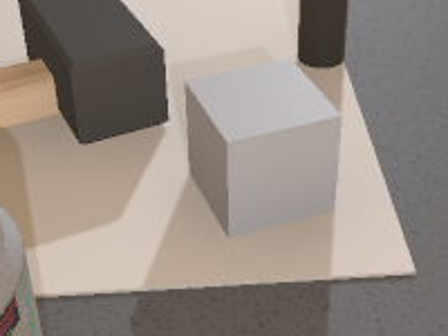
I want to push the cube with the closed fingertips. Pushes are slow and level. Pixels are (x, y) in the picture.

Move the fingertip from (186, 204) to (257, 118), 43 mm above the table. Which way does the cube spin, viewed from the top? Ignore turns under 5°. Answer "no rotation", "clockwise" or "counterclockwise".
no rotation
